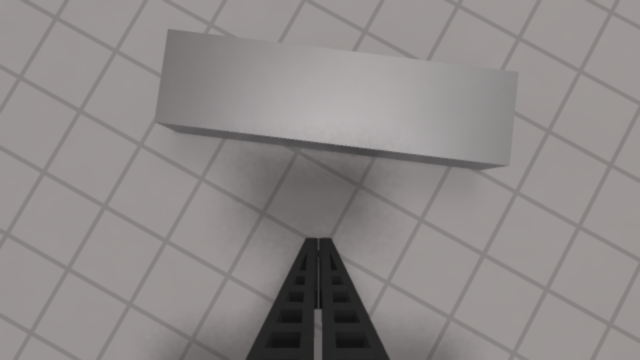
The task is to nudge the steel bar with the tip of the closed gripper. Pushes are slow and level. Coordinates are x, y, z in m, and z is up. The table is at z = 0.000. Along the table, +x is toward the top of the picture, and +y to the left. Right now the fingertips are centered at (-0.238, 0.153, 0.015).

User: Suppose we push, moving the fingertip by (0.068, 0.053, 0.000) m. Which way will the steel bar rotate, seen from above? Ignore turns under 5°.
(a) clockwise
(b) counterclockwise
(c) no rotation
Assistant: a

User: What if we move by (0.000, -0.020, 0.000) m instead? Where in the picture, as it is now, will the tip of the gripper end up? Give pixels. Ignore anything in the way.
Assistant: (363, 246)

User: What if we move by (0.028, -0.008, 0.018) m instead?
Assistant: (338, 180)
